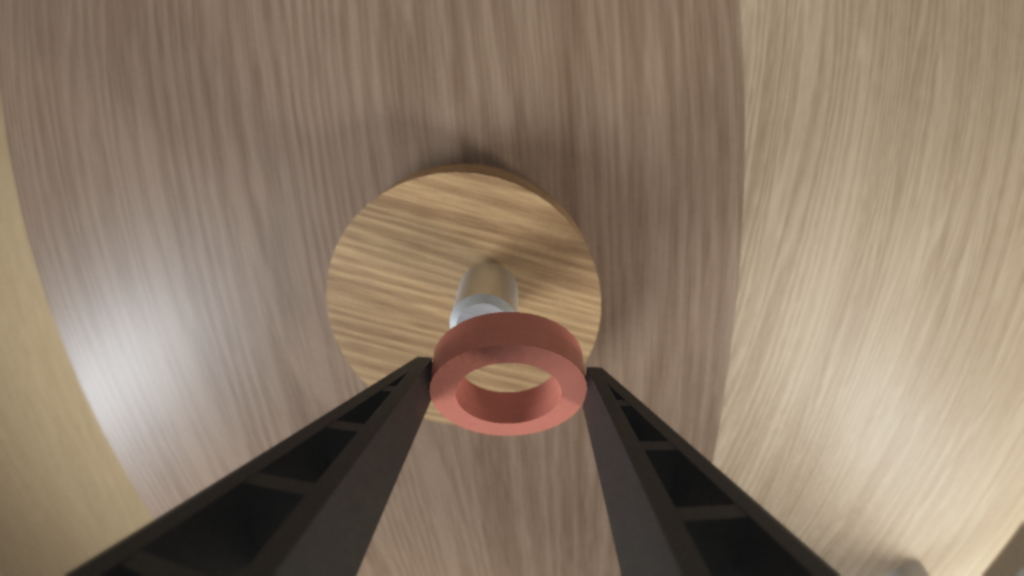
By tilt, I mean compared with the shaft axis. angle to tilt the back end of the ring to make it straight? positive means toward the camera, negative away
+20°
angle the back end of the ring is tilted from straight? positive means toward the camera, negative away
-20°
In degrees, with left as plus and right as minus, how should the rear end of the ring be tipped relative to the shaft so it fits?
+3°
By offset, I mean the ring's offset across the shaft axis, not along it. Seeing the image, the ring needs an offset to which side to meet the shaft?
The left
